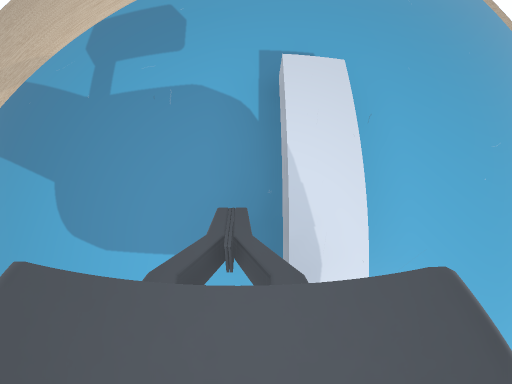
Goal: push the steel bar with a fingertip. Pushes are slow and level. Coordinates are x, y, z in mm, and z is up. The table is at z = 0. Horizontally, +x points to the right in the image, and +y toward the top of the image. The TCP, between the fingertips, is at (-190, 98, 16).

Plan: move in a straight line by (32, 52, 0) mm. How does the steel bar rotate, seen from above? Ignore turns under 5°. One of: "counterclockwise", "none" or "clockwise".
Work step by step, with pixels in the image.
The push goes from (232, 220) to (300, 116).
In the image, it goes mostly up.
The center of mass is at (320, 166). Projected to the push's height, it's at (323, 163).
The push's line passes left of the center of mass.
Pushing up, left of the center of mass, turns it clockwise.
Answer: clockwise

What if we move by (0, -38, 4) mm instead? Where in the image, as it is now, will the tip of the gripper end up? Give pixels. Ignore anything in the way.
(232, 308)

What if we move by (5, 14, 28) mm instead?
(241, 170)
